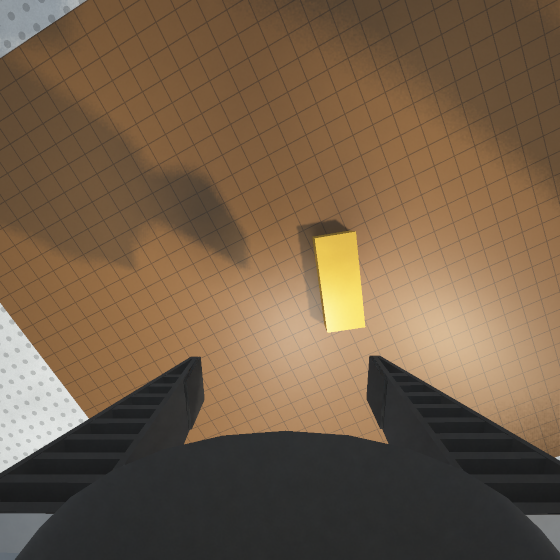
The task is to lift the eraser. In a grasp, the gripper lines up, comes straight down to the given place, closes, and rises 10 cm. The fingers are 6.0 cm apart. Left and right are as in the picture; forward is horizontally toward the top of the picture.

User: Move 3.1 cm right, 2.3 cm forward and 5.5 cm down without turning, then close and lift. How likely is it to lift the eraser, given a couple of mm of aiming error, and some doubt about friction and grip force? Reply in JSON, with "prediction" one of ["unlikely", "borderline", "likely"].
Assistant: {"prediction": "unlikely"}

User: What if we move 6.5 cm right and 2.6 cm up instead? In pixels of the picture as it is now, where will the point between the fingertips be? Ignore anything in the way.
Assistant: (528, 436)

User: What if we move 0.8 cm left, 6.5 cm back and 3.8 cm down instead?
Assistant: (269, 441)

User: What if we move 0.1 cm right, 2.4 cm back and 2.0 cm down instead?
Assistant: (286, 399)

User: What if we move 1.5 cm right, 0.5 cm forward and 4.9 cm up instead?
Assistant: (370, 520)

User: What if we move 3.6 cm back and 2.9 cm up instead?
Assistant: (285, 546)

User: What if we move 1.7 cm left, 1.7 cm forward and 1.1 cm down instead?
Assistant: (240, 322)

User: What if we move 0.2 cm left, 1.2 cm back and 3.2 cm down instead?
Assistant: (279, 360)

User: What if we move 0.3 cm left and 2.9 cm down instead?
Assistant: (277, 341)
